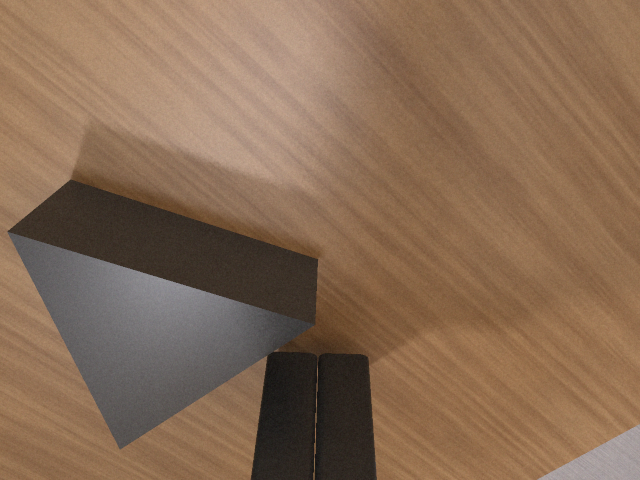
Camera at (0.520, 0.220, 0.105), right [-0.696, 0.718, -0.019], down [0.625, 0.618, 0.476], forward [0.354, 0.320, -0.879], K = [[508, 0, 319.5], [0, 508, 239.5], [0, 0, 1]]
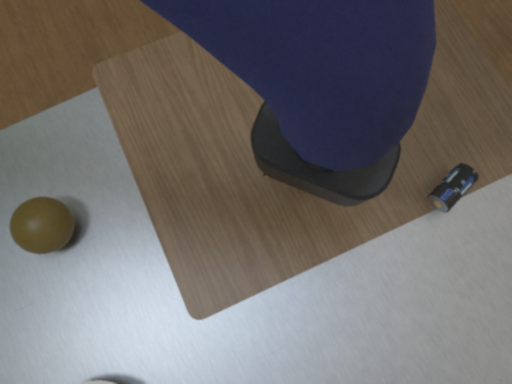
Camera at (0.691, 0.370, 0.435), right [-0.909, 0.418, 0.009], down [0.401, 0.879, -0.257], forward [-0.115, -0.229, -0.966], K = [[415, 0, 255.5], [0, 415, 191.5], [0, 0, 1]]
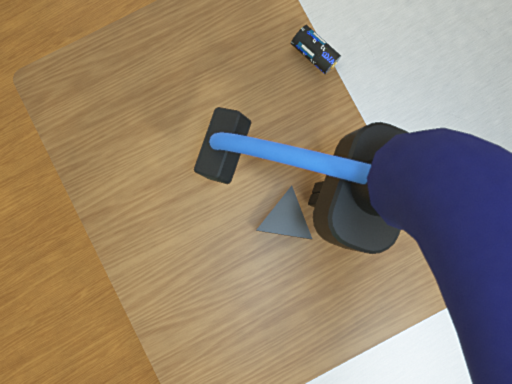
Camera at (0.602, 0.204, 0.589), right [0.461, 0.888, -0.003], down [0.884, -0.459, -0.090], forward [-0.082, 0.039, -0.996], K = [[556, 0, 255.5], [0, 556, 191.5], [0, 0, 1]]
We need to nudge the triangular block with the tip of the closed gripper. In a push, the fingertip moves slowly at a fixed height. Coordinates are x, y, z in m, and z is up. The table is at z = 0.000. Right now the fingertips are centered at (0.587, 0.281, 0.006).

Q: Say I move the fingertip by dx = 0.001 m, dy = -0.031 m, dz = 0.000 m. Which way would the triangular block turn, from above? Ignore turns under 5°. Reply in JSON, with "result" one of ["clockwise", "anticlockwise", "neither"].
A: {"result": "anticlockwise"}

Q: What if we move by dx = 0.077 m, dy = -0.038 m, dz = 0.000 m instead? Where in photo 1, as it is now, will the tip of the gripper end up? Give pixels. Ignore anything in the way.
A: (37, 440)

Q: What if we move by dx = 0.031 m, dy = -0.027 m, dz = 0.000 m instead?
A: (163, 375)
